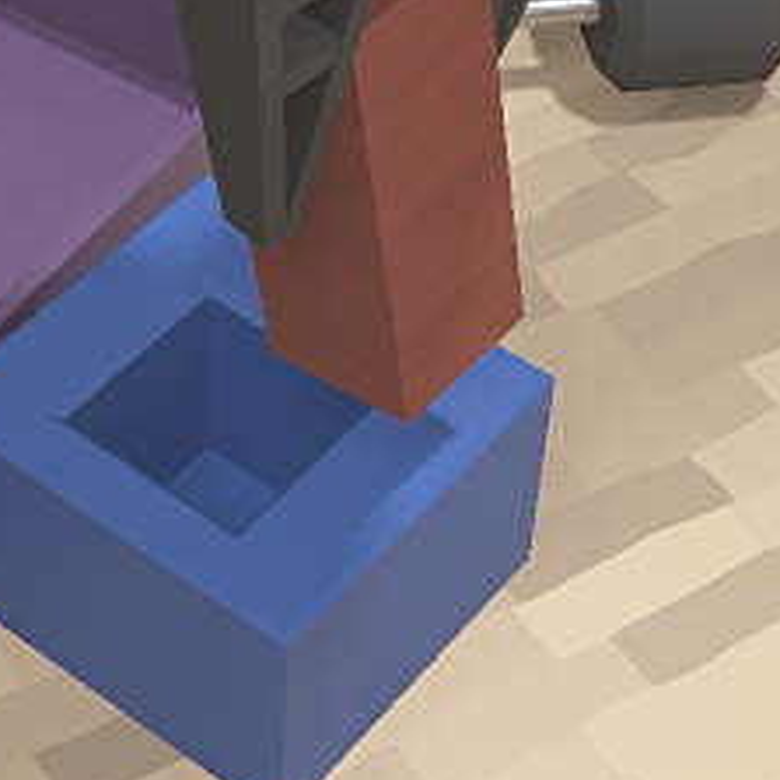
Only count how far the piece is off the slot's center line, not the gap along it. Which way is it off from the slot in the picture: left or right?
Right

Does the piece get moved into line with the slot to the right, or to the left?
left

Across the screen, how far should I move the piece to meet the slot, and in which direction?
17 mm to the left

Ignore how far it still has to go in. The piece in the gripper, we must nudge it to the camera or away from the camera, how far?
Away from the camera, 3 mm.

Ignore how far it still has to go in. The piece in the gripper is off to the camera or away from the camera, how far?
To the camera, 3 mm.

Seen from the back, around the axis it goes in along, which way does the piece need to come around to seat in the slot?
Counterclockwise

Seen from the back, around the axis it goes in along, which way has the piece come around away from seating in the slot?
Clockwise

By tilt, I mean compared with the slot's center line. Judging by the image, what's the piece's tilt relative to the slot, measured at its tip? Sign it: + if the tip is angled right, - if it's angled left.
9°

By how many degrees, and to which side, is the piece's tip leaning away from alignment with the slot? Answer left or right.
9 degrees, right

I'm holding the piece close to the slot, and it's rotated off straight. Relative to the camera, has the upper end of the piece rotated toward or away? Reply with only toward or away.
away

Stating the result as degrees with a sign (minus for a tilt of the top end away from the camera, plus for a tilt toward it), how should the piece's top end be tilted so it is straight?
+3°

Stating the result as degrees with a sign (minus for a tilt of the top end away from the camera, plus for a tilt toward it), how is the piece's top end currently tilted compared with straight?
-3°
